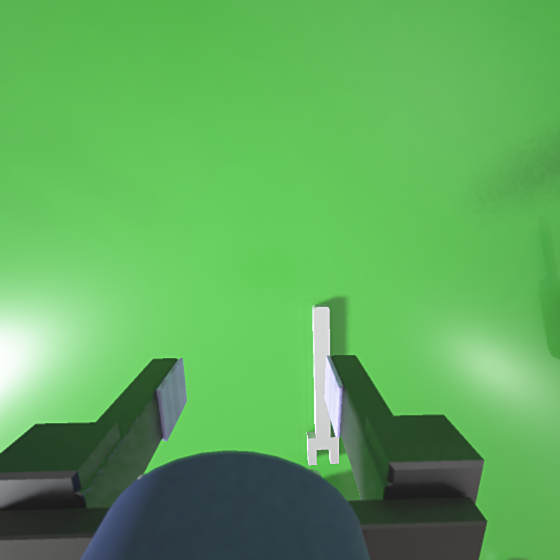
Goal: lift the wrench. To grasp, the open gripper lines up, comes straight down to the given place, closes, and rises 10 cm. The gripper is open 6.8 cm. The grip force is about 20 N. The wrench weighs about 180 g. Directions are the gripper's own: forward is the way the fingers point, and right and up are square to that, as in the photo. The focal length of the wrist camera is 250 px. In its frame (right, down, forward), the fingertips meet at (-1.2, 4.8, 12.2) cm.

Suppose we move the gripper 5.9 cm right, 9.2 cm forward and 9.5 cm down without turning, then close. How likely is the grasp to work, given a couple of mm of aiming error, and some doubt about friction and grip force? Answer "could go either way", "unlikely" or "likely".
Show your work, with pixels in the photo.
Open fingertips: (292, 409) and (365, 408)
Their height above the table: 1.8 cm
Way in: clear.
Between the pads: nothing. They close 1.0 cm short of it.
Answer: unlikely

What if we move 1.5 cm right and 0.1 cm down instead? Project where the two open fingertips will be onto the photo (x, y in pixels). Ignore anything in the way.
(216, 380) and (355, 378)

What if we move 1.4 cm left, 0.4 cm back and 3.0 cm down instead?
(160, 438) and (297, 434)
